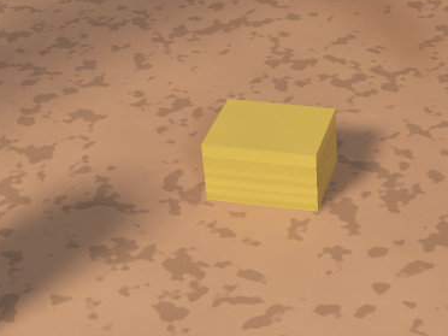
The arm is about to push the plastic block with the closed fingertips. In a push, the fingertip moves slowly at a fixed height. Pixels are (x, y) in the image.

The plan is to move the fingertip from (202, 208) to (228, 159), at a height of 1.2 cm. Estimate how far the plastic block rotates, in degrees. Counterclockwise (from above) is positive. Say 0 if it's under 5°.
-39
